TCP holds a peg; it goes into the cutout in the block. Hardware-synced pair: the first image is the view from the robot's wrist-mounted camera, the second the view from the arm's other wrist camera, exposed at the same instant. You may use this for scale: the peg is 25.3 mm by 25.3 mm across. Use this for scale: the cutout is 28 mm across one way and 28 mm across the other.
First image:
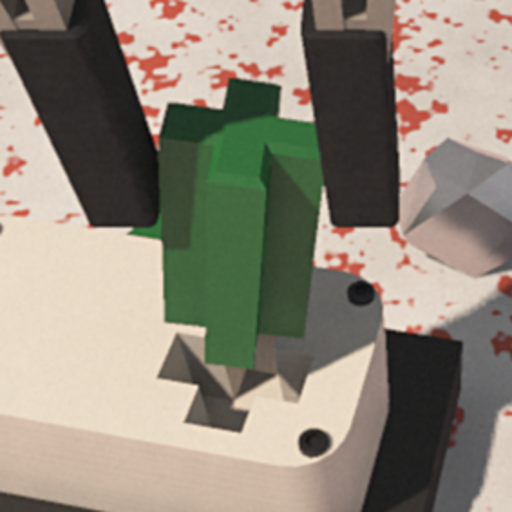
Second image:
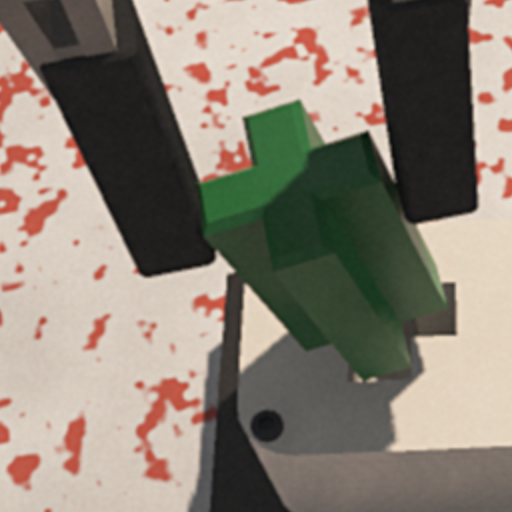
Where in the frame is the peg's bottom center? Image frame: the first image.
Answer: (237, 317)
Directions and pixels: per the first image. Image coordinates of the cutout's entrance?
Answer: (236, 367)
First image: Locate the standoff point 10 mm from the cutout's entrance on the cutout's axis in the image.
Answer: (227, 336)
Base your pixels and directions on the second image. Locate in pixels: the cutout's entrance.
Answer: (379, 311)
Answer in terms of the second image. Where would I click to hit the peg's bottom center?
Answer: (373, 311)
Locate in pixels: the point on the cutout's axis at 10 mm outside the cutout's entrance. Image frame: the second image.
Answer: (373, 282)
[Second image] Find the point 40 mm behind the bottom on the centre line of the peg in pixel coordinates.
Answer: (296, 197)
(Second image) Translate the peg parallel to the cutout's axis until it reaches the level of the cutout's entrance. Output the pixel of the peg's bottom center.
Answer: (379, 336)
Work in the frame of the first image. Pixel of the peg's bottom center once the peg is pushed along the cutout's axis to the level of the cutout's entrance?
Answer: (244, 346)
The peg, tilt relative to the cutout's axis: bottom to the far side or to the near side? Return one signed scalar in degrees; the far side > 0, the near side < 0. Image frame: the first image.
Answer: -0.9
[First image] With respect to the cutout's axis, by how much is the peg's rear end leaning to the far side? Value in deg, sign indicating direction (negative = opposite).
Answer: 0.9
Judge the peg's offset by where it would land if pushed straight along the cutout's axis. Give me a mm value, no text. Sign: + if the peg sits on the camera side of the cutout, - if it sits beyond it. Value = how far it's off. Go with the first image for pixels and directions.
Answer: -4.4
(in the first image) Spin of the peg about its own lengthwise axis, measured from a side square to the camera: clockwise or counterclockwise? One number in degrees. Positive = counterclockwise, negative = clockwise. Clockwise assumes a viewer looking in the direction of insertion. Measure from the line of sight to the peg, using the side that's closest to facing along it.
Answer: -4.7
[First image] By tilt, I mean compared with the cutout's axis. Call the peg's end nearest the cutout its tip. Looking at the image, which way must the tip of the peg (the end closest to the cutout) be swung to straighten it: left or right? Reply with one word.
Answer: right
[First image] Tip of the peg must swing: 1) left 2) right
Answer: 2
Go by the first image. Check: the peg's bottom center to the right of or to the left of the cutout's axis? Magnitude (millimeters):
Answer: right, 2.5 mm
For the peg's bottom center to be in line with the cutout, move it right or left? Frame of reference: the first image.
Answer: left
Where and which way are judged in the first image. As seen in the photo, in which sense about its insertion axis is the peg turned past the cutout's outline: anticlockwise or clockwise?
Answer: anticlockwise
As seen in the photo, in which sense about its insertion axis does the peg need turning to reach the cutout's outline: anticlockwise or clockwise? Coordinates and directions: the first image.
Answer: clockwise
